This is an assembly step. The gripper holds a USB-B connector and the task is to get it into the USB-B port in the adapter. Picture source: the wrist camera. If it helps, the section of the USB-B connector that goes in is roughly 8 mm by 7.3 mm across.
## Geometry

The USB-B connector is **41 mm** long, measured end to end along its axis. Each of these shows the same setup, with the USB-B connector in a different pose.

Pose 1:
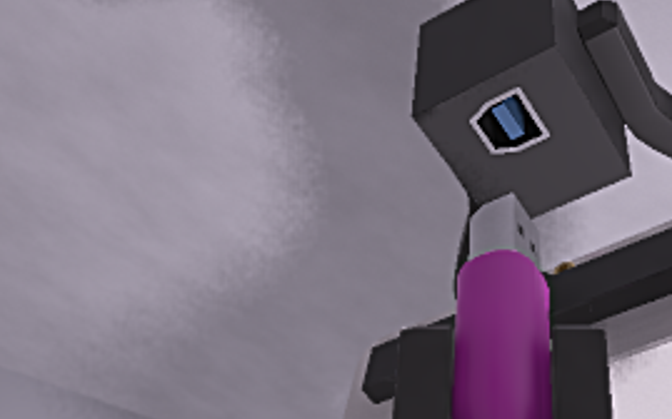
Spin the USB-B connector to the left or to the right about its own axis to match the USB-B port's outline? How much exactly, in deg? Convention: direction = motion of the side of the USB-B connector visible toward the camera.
Left, 1°

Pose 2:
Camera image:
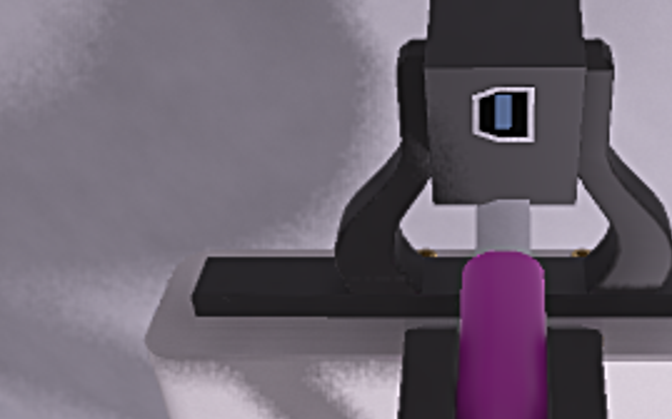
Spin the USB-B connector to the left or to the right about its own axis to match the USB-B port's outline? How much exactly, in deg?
0°
